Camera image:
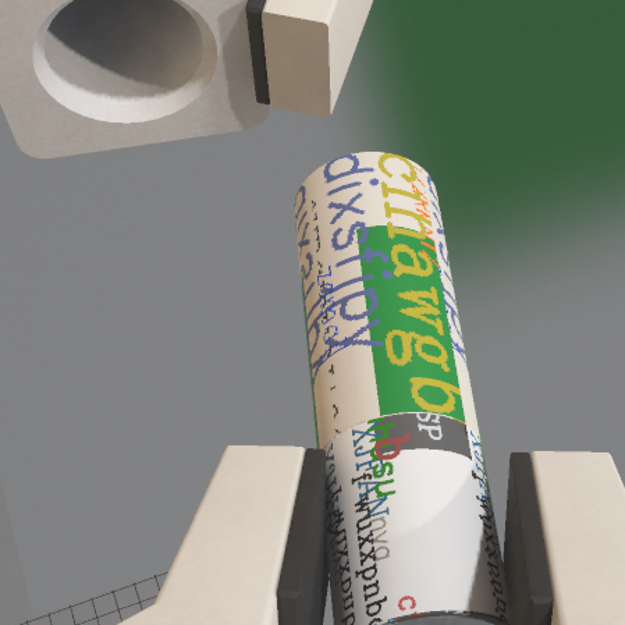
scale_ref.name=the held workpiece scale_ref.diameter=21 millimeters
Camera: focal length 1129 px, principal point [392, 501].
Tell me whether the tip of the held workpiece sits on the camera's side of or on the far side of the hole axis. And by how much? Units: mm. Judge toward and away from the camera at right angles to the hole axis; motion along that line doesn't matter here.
6 mm to the far side
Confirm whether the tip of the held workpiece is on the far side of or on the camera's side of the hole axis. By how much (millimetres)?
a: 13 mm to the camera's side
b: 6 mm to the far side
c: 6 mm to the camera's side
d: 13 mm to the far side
b
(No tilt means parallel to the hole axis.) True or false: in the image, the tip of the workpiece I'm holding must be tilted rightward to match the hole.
False
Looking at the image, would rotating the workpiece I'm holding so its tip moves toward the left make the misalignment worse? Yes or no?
No
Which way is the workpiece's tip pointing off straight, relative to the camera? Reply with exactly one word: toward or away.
away
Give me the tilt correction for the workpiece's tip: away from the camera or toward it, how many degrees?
Toward the camera, 7°
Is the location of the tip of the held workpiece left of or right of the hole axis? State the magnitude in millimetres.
30 mm right
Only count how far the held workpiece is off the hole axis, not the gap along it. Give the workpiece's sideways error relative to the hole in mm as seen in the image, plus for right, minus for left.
+30 mm
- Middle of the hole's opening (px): [126, 59]
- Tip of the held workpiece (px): [365, 204]
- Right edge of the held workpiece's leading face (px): [436, 196]
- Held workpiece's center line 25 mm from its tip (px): [384, 341]
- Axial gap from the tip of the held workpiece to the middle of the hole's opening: 28 mm
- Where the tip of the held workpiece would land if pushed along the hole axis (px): [330, 56]
